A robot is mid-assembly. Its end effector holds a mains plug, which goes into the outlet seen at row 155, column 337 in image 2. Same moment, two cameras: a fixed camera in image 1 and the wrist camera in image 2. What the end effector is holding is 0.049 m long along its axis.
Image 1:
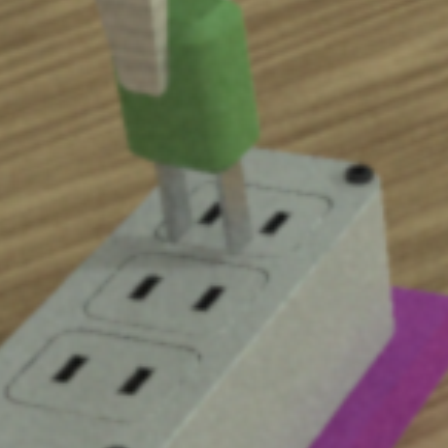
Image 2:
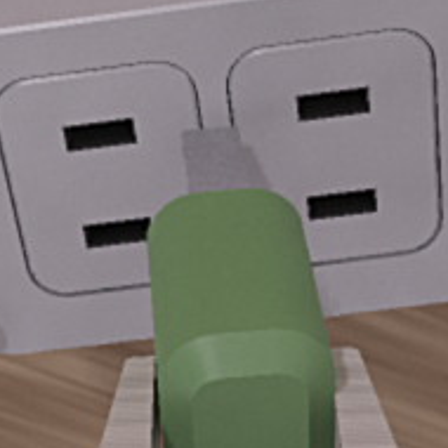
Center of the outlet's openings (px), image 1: (176, 293)
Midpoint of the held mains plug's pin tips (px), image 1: (210, 242)
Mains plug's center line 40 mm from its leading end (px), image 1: (178, 48)
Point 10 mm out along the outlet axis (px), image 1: (170, 243)
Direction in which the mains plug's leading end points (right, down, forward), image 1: [0.08, 0.89, 0.45]
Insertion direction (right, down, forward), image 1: [0.06, 0.91, 0.42]
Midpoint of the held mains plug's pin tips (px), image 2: (212, 183)
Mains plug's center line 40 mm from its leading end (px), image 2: (243, 393)
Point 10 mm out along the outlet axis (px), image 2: (345, 199)
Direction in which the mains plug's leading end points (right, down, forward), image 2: [-0.06, -0.63, 0.78]
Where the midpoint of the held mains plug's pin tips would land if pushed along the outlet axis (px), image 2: (211, 176)
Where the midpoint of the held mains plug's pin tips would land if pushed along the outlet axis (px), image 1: (211, 250)
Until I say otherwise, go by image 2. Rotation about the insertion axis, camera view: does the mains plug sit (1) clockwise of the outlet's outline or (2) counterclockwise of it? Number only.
1
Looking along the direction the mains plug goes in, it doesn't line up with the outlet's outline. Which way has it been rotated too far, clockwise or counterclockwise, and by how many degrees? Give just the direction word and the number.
clockwise 4.6
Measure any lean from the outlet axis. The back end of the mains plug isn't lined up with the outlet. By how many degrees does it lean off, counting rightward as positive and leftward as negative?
+2.5°
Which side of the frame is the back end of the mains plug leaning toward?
Right
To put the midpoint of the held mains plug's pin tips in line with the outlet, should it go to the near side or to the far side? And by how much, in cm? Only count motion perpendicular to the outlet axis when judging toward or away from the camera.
Near side, 0.05 cm
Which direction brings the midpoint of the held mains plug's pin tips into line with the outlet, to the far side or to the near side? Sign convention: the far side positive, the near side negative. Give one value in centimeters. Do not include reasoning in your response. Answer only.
-0.05
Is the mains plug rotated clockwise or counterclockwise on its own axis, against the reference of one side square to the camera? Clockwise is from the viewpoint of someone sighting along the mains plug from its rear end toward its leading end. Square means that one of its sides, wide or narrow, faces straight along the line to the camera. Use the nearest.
Clockwise
